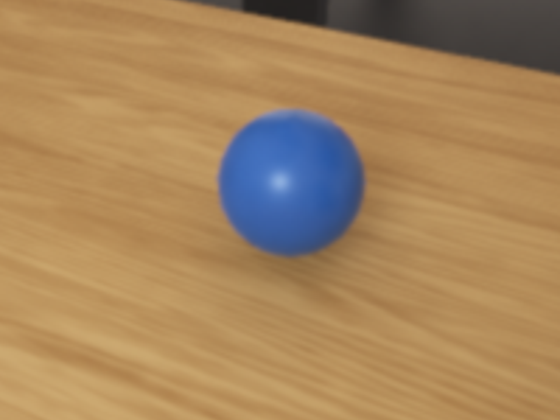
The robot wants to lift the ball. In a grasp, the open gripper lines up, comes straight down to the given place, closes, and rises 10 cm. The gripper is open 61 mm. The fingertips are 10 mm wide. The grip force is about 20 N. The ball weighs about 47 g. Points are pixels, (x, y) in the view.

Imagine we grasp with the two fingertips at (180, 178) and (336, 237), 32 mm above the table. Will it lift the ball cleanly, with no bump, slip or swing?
No
